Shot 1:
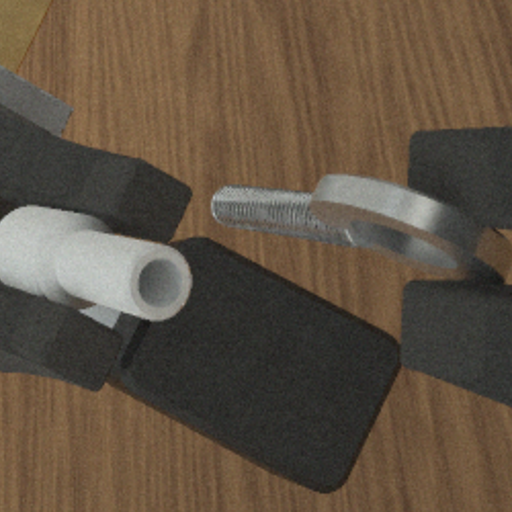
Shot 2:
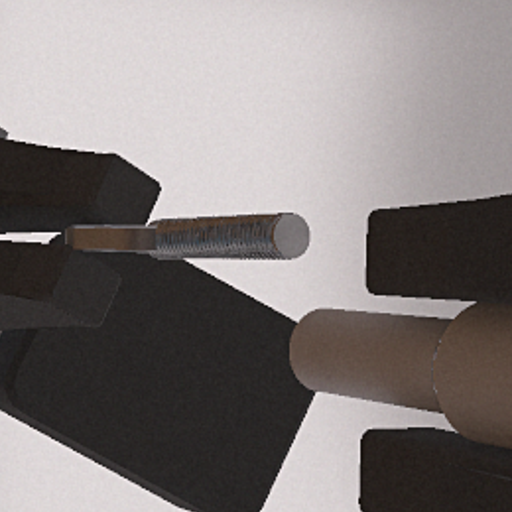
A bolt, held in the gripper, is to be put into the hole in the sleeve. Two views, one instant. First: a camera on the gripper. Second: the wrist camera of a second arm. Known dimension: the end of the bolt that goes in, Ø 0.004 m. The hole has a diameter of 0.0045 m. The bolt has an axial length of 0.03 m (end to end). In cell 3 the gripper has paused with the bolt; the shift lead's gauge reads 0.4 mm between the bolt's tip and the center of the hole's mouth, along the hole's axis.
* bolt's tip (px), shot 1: (229, 205)
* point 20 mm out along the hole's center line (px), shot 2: (170, 329)
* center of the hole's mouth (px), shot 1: (160, 283)
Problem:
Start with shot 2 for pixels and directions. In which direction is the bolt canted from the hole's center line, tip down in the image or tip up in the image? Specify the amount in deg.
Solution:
1 deg up
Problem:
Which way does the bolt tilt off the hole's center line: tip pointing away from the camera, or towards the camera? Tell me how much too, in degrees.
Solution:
2 deg towards
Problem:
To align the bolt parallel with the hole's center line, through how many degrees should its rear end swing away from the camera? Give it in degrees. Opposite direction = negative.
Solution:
-2
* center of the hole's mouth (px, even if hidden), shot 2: (319, 349)
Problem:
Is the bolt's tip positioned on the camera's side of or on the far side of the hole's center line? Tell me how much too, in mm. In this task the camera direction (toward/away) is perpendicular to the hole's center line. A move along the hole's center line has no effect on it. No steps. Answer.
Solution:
3.2 mm to the camera's side
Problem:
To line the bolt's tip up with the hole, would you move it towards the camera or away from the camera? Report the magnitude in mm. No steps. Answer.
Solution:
3.2 mm away
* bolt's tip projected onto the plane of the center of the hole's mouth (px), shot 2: (295, 236)
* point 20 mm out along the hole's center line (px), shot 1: (303, 320)
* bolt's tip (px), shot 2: (292, 236)
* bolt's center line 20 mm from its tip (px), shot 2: (153, 239)
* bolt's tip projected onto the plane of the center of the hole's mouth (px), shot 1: (227, 205)
